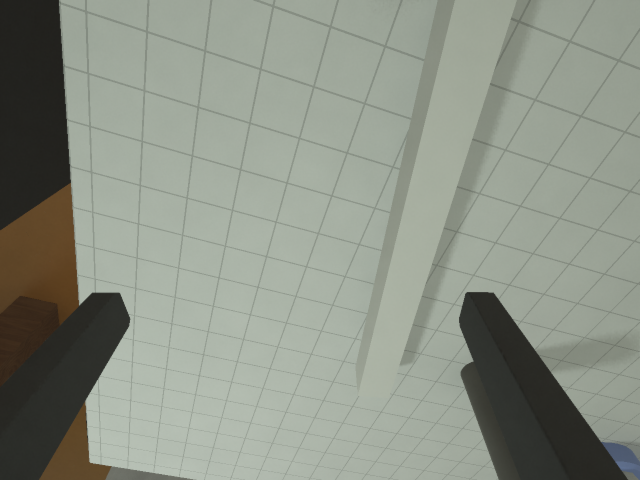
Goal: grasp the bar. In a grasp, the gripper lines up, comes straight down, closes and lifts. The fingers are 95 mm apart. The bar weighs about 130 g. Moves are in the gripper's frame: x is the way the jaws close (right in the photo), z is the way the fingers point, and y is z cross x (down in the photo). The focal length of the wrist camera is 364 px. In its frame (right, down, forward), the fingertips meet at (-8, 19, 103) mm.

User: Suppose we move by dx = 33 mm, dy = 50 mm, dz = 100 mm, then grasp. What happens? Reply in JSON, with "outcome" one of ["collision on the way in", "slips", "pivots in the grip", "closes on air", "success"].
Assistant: {"outcome": "success"}

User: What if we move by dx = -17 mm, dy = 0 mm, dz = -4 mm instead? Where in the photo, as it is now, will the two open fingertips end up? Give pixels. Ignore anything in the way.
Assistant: (55, 316) and (401, 317)

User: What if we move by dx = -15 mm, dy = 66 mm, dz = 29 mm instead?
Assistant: (167, 373) and (379, 373)
